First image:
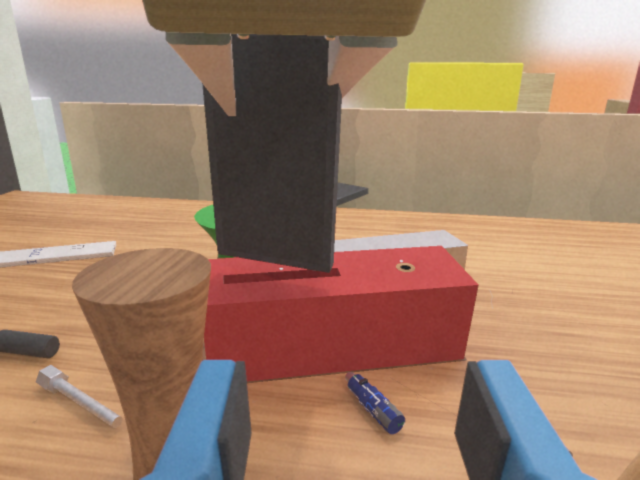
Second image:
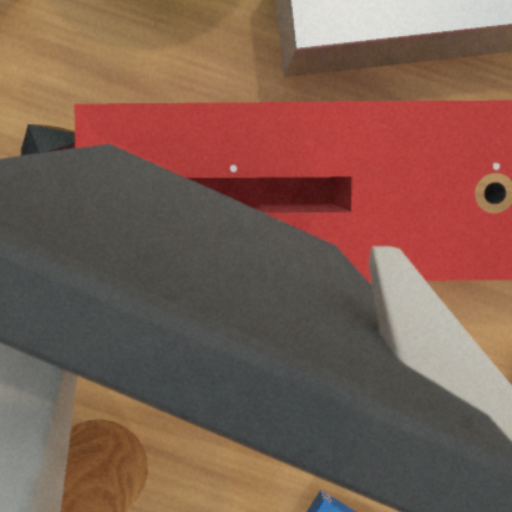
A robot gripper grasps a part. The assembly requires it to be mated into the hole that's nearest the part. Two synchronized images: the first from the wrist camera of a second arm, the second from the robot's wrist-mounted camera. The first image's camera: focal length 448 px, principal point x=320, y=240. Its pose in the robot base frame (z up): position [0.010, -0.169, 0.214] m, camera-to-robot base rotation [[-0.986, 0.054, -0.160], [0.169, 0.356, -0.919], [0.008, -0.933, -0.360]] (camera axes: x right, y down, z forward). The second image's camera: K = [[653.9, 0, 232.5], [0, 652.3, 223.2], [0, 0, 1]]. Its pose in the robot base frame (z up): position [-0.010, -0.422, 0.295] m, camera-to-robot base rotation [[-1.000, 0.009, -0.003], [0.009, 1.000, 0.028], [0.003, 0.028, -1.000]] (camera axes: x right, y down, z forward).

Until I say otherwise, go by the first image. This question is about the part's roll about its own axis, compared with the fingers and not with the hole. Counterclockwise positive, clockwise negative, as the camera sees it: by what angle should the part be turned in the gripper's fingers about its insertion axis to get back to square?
24.9°
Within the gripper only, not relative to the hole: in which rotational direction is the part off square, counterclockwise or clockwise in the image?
Clockwise
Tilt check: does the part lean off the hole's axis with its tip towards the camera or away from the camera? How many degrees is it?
2.6 deg away
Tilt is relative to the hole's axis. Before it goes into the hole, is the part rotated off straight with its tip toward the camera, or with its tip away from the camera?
It's rotated with its tip away from the camera.
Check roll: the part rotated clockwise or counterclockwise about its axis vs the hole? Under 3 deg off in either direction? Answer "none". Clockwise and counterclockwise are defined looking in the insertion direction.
Clockwise
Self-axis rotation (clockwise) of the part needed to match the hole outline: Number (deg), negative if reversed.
-24.9
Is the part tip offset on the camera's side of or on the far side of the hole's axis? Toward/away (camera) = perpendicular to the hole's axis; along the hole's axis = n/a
Camera's side
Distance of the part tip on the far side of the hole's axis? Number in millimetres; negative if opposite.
-3.6
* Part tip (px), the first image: x=274, y=260
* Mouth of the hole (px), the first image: x=282, y=275
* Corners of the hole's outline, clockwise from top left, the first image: x=223, y=275, x=337, y=267, x=341, y=276, x=222, y=284
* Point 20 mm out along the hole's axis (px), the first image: x=281, y=247
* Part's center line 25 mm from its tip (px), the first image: x=274, y=223
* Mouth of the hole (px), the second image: x=233, y=195
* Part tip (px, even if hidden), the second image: x=217, y=209
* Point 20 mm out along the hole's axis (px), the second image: x=233, y=199
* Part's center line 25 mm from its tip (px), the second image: x=215, y=221
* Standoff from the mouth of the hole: 12.8 mm
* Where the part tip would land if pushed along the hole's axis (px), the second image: x=218, y=205
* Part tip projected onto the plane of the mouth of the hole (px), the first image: x=275, y=278
